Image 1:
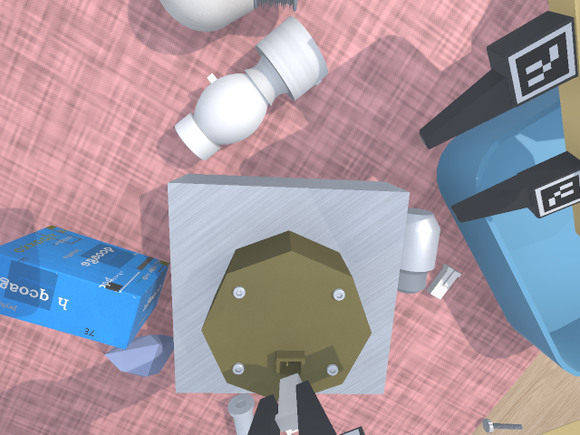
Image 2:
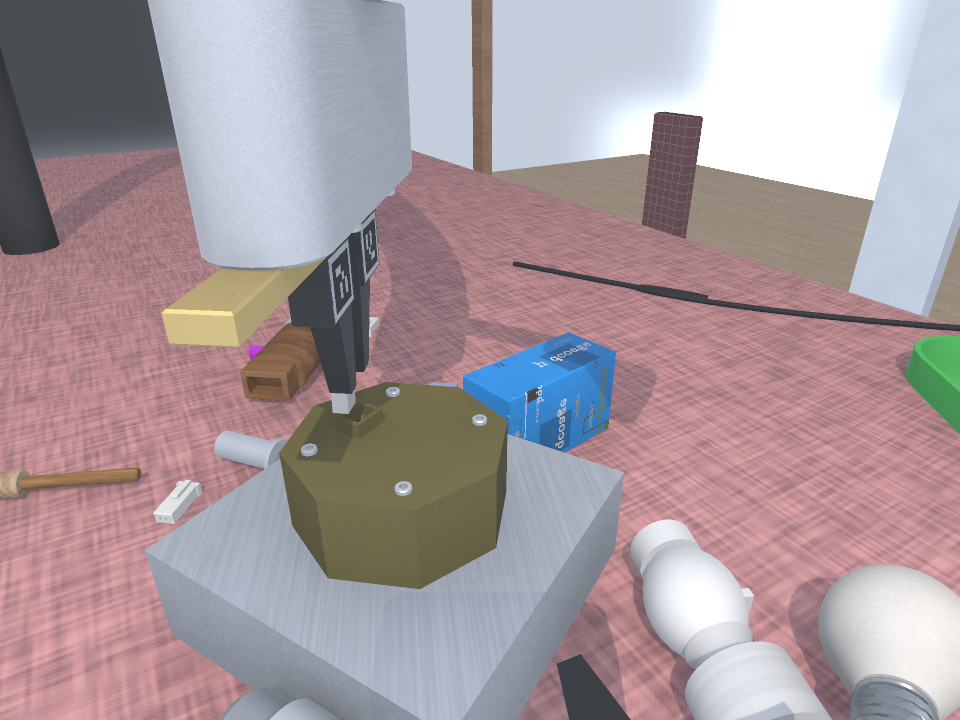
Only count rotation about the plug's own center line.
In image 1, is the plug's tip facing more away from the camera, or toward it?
away
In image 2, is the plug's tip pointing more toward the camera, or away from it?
away
